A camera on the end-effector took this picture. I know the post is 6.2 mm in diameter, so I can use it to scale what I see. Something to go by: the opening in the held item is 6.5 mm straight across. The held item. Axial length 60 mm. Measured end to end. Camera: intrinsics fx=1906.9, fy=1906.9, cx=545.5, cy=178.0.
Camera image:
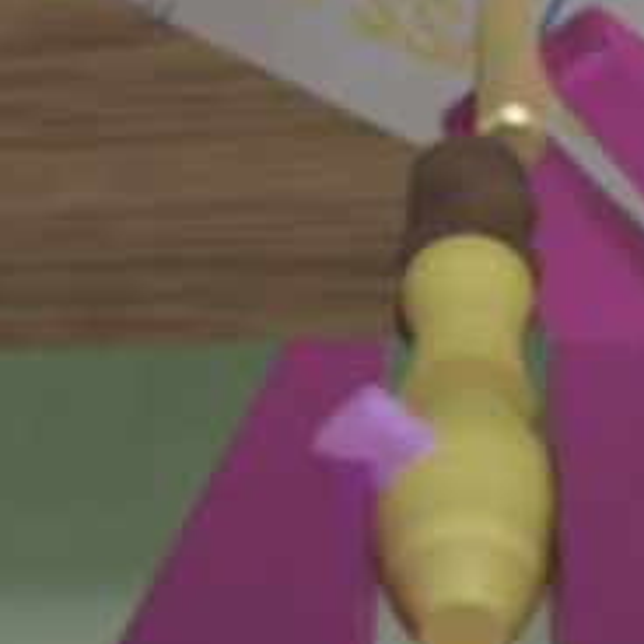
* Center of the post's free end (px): (510, 143)
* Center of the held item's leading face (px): (468, 185)

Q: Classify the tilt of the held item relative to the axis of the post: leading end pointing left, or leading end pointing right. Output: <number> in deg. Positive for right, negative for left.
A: 0

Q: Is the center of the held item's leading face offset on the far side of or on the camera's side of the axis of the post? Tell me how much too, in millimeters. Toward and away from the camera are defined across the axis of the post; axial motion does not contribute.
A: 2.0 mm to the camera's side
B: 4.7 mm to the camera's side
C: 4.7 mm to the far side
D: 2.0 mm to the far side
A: D

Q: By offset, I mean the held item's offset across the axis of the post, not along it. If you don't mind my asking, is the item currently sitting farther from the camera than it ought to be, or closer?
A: farther
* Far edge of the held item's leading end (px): (469, 237)
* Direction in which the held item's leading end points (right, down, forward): [-0.03, -0.44, 0.90]
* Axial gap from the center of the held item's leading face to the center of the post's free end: 4.2 mm
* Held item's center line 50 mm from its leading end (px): (464, 532)
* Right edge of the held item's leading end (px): (527, 184)
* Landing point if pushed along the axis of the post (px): (468, 164)
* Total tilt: 0°
